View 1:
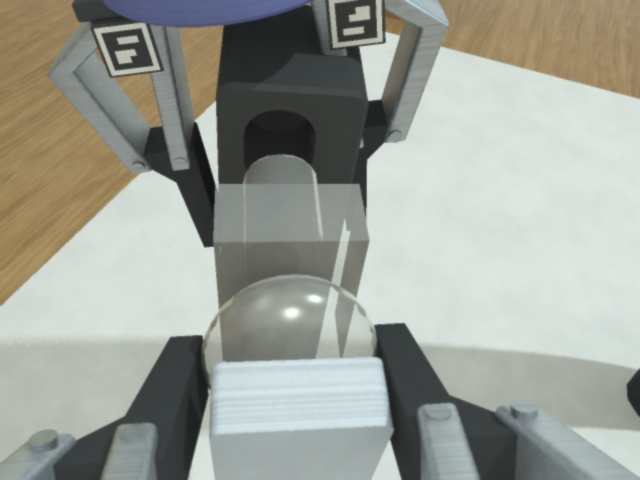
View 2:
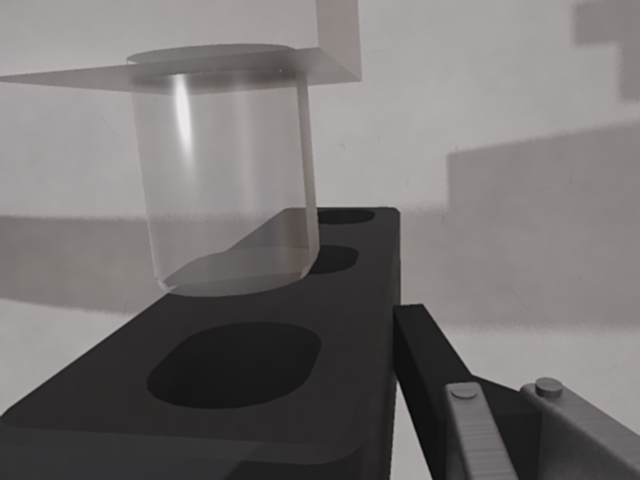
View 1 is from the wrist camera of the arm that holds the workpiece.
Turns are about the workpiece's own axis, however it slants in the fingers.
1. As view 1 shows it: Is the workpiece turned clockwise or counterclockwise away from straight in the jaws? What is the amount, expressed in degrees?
5° clockwise
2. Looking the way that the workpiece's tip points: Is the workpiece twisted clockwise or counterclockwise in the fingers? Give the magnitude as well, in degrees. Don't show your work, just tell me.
5° clockwise
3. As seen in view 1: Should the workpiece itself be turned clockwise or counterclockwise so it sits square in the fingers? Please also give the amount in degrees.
5° counterclockwise
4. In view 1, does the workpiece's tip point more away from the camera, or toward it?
away
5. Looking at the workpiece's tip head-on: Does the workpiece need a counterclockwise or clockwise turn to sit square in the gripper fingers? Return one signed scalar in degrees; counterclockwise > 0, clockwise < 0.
-5
